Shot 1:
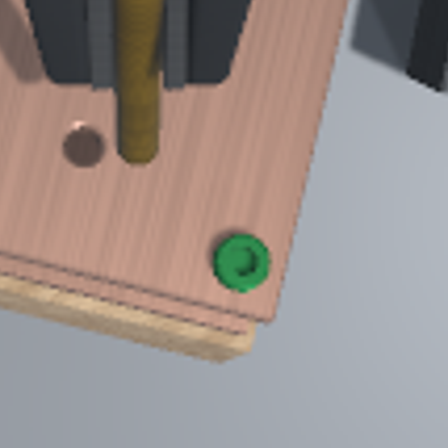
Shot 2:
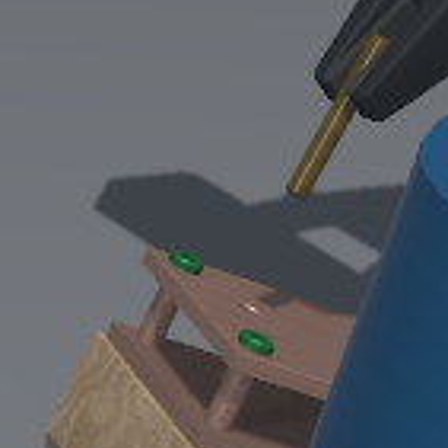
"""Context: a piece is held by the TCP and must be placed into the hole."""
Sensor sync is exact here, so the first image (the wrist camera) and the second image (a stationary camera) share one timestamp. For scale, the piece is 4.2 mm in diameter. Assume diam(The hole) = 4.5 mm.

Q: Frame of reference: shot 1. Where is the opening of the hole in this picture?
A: (83, 145)
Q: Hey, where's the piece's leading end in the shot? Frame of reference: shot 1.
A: (137, 147)
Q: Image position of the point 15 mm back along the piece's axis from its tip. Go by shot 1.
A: (137, 75)
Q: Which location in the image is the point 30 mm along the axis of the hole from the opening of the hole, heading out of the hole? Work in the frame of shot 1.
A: (112, 74)
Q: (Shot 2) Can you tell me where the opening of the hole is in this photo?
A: (250, 310)
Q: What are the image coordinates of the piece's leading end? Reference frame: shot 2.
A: (295, 195)
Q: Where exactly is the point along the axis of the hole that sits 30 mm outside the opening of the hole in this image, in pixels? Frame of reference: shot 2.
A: (319, 167)
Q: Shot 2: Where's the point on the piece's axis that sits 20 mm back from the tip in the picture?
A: (348, 99)
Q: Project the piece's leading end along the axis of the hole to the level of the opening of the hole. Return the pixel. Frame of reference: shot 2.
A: (237, 313)
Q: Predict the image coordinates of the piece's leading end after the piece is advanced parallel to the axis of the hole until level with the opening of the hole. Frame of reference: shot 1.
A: (110, 194)
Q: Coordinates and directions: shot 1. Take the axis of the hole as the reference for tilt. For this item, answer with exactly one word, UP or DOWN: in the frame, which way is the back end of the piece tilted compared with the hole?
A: UP
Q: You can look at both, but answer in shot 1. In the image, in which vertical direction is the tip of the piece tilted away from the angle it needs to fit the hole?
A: Down
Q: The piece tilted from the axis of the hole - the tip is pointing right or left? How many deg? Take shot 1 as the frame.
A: 7° right
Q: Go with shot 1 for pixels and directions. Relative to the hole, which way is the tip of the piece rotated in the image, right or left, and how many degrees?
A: Right, 7 degrees
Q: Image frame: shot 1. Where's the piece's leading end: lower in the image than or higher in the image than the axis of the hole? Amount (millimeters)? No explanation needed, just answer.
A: 5.6 mm lower
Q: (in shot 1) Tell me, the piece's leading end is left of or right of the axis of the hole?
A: Right
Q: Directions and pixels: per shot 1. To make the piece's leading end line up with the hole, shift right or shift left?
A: Left
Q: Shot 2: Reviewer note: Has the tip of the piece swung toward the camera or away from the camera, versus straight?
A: The tip has swung 13° toward the camera.
